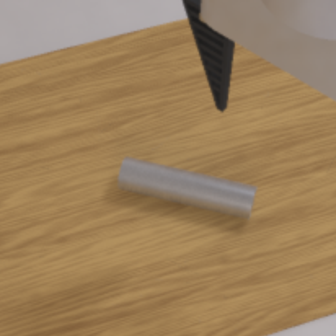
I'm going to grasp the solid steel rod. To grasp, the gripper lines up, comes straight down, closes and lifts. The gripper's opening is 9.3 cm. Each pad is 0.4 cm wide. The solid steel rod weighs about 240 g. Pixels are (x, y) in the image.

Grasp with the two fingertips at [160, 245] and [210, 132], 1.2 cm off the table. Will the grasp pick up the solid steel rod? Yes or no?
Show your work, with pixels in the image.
Way in: clear.
The fingers overlap it by 1.0 cm from their tips.
Width at the pads: 2.1 cm
Once gripped, the pads press on it about 5° from head-on.
Weight: about 240 g
Center of mass: [187, 187], 0.0 cm horizontally from the middle of where it's gripped
The pads can hold that.
Answer: Yes
